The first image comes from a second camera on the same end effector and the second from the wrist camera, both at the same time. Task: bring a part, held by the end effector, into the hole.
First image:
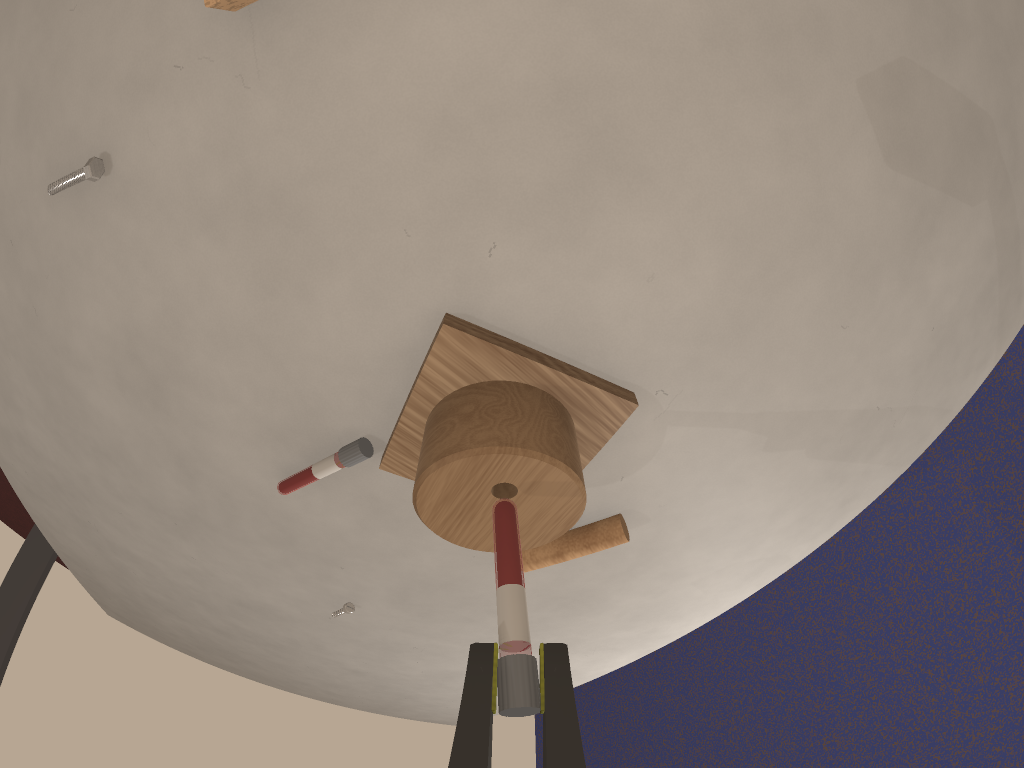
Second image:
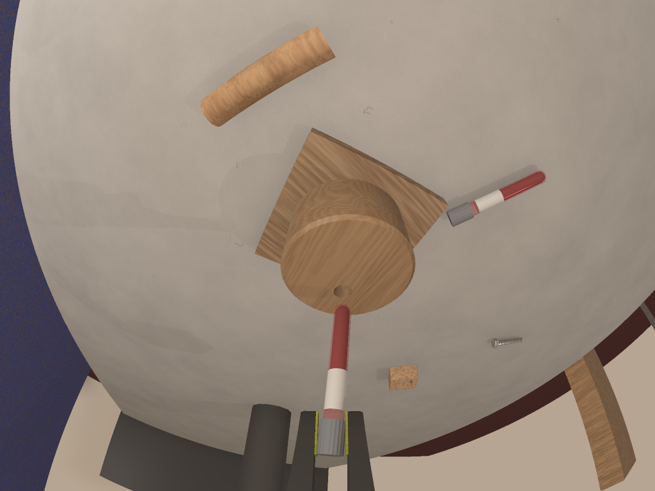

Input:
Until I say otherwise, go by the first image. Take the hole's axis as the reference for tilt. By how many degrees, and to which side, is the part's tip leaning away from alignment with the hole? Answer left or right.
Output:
3 degrees, left
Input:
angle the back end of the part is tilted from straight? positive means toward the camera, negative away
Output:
+5°
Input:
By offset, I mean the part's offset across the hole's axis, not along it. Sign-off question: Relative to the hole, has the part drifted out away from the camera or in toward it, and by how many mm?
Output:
In toward the camera, 2.8 mm
